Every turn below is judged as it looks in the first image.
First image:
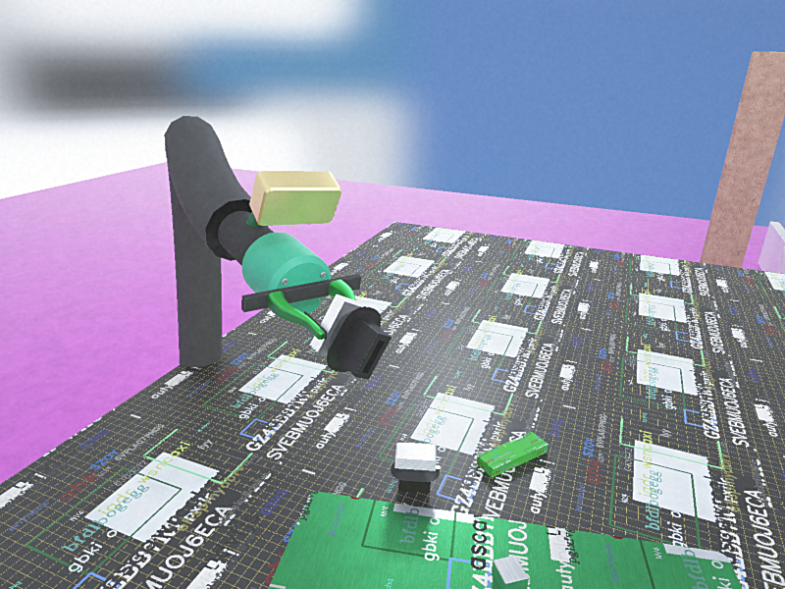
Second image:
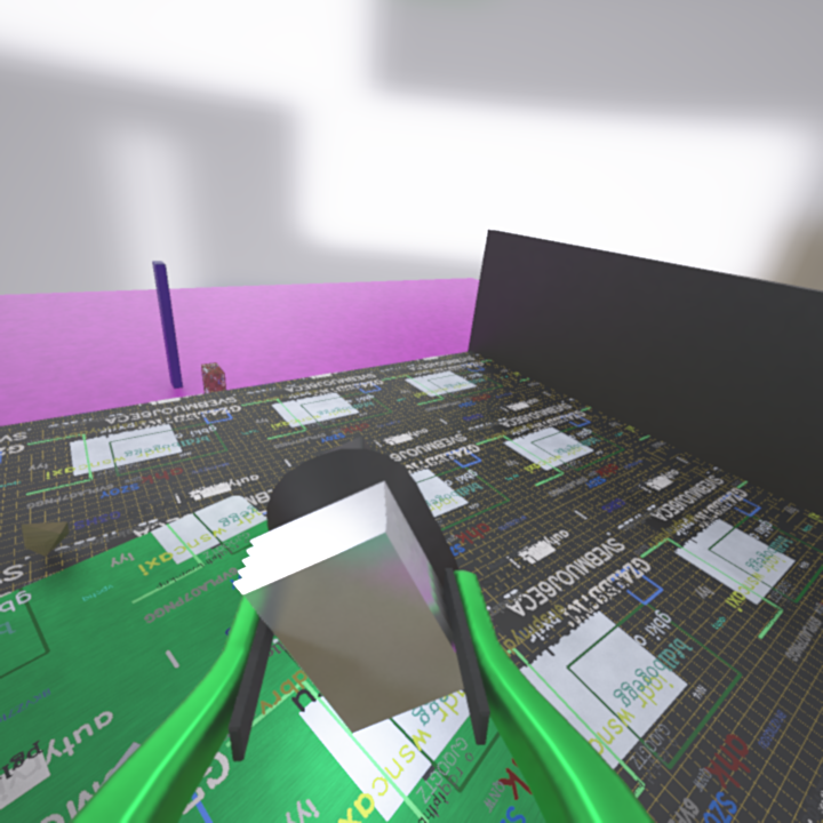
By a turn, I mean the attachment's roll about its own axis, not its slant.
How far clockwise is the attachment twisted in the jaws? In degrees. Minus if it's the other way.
27
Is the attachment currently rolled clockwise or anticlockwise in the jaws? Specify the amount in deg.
clockwise, 27°
